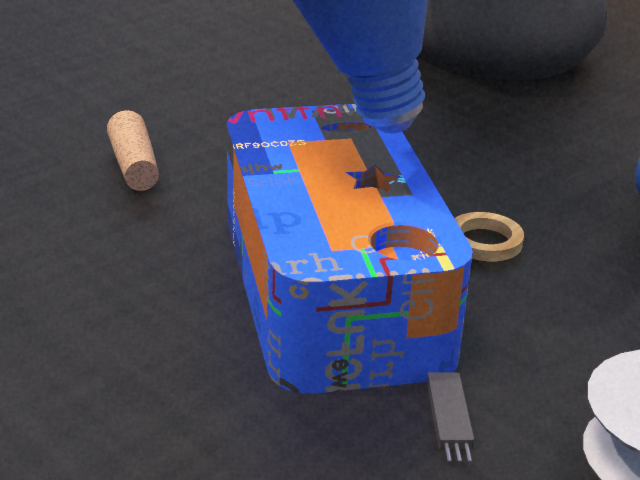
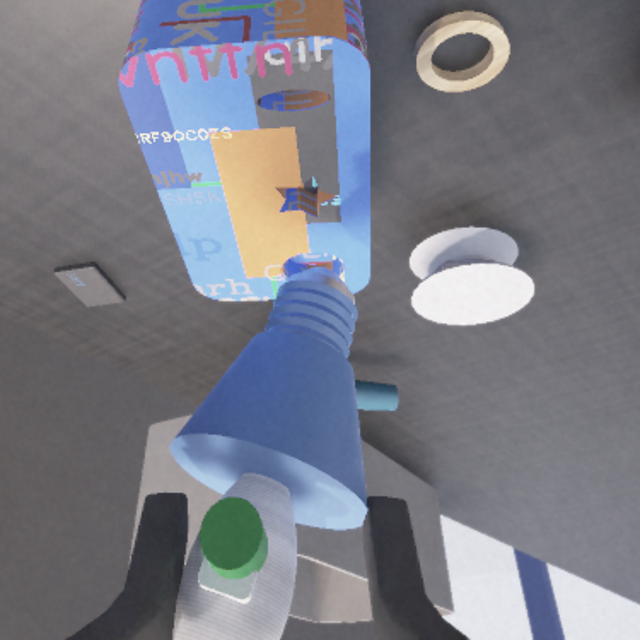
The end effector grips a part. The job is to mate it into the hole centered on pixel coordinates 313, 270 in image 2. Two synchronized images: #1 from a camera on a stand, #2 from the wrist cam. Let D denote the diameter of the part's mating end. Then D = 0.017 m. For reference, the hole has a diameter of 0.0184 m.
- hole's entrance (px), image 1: x=404, y=240
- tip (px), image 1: x=396, y=126
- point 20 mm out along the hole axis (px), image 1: x=410, y=174
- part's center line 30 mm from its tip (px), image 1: x=372, y=28
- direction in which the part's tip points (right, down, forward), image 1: [0.24, 0.82, 0.51]
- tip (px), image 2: x=324, y=277
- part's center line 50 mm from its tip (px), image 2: x=261, y=498
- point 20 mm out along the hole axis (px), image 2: x=315, y=333
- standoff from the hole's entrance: 20 mm
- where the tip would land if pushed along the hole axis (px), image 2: x=321, y=212
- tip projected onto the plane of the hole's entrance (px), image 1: x=391, y=187
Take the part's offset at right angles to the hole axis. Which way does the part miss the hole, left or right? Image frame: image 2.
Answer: right
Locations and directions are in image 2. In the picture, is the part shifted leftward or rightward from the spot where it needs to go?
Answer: It's shifted rightward.
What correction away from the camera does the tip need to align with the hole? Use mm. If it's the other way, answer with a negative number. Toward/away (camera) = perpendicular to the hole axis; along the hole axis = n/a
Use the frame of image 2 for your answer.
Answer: 29
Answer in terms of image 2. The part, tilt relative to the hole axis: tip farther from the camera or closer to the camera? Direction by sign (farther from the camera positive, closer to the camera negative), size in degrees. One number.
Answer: 2
